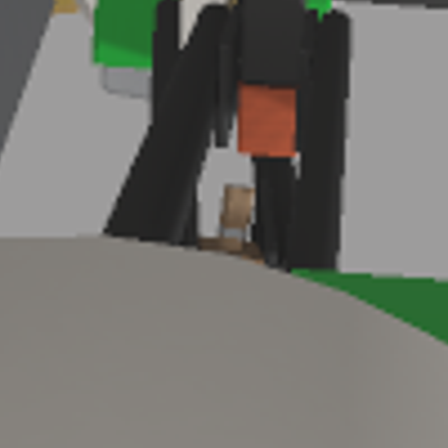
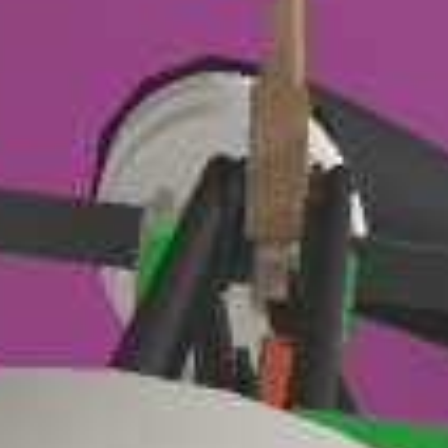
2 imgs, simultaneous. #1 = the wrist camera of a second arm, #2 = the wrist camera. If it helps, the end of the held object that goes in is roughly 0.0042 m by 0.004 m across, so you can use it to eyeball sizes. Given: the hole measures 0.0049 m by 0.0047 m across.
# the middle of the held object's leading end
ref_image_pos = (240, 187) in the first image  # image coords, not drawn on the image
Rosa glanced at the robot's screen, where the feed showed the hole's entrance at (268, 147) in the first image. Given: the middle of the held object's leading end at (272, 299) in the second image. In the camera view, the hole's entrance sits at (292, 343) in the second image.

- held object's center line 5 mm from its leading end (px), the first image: (234, 223)
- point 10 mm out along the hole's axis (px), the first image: (264, 216)
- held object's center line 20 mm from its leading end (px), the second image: (278, 155)
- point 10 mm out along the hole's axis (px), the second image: (303, 272)
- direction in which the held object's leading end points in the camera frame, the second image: [-0.04, 1.00, -0.08]
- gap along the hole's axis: 5.4 mm
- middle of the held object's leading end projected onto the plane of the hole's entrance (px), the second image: (266, 337)
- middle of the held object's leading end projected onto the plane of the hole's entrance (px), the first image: (242, 149)
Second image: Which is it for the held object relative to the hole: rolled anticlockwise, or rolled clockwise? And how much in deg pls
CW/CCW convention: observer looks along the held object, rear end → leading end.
Hard to tell from this view: somewhere between 46° clockwise and 19° anticlockwise. I'd look again from closer, or from another side.
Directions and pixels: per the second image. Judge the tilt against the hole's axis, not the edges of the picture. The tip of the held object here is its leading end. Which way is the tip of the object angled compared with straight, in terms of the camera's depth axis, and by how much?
Toward the camera, 11°
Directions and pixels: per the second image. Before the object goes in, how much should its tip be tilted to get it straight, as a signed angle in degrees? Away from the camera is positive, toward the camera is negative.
+11°
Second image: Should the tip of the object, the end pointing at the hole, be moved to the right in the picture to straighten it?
No
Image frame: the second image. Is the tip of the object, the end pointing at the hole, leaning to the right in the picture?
Yes
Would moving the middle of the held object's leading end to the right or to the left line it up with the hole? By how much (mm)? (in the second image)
right, 3.6 mm
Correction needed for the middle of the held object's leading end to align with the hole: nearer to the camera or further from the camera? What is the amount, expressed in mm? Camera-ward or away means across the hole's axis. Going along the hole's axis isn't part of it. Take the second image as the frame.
nearer, 1.3 mm
